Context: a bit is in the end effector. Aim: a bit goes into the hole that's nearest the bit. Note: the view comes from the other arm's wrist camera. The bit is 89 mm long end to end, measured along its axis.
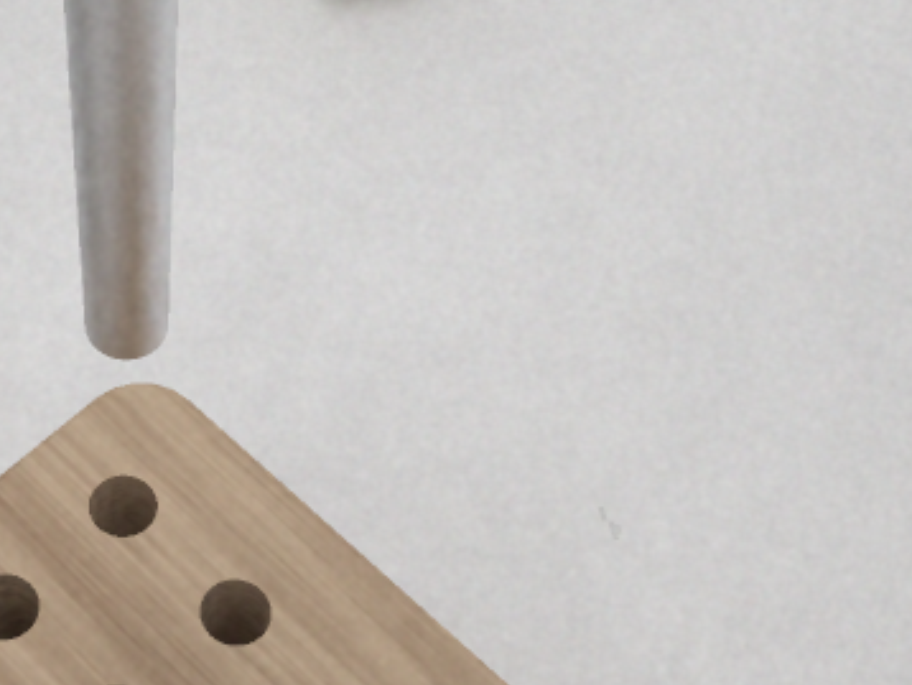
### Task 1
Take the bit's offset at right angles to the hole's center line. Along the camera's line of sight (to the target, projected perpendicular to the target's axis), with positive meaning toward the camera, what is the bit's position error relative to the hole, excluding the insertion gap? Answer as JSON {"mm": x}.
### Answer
{"mm": 1.1}
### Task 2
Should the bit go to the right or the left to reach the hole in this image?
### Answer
The left
